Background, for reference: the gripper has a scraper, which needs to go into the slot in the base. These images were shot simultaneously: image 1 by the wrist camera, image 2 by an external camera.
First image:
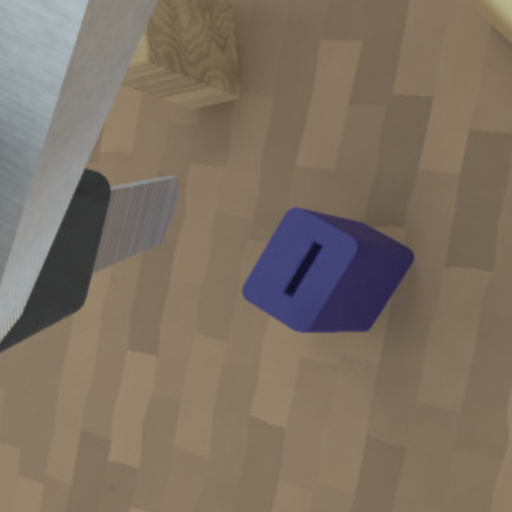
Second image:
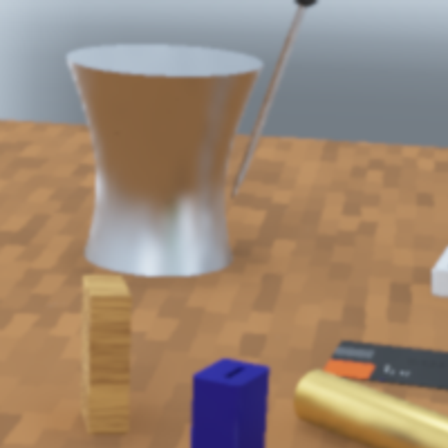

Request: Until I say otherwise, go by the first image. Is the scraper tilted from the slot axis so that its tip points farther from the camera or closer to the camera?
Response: Farther

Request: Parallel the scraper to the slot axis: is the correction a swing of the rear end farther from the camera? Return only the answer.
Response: Yes

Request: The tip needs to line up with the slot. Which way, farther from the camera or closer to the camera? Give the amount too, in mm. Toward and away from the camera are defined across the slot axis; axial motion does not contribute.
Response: Closer, 4.9 mm

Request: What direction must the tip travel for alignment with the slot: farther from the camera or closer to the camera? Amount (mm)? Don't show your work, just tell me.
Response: Closer, 4.9 mm

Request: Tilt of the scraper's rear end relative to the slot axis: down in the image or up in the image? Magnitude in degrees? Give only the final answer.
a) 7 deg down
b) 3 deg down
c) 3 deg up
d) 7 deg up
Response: a

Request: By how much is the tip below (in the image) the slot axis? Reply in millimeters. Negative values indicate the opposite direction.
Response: -9.5

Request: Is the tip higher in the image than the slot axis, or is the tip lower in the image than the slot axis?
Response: Higher

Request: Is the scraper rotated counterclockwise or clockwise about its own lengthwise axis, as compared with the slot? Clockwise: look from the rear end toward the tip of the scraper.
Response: Counterclockwise
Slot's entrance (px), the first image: (302, 269)
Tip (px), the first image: (174, 206)
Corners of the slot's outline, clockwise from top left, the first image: (313, 241), (321, 246), (291, 296), (283, 291)
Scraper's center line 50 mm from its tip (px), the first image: (112, 226)
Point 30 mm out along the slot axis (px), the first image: (251, 263)
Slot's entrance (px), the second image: (235, 371)
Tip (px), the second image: (232, 197)
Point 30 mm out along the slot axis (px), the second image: (239, 291)
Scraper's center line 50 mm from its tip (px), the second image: (280, 65)
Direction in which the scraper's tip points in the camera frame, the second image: [-0.32, 0.80, 0.52]
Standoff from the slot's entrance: 61.6 mm
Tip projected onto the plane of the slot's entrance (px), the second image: (224, 362)
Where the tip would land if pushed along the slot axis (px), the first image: (290, 228)
